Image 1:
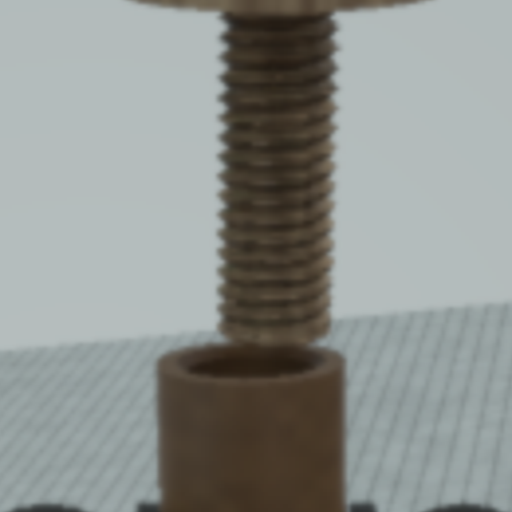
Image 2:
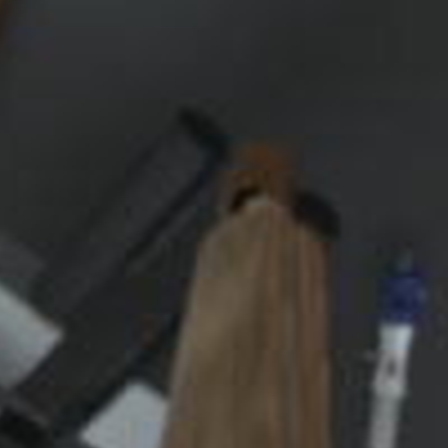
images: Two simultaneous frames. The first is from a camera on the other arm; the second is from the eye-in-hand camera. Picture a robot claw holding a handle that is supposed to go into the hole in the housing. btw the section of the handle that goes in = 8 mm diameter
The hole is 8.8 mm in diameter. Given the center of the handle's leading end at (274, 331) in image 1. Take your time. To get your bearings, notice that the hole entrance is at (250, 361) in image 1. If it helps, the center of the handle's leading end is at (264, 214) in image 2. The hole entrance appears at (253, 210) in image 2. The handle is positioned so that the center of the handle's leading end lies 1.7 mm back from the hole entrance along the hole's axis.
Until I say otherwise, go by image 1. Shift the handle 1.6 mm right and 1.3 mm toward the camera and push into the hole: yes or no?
No. That move goes the wrong way. Swing the handle's rear end 4 deg away from the camera, pivoting on its tip. Move the handle 1.6 mm left and 1.3 mm toward the camera. Then push it straight in.
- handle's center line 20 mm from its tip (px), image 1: (279, 28)
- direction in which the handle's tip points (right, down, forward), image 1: [0.01, 0.93, 0.37]
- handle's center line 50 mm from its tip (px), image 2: (252, 350)
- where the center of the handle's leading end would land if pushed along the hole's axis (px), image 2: (264, 211)
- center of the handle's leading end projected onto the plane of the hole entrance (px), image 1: (274, 356)
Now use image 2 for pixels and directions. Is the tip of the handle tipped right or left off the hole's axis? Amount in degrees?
right, 1 deg
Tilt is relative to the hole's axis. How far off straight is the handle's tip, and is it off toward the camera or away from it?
4°, toward the camera
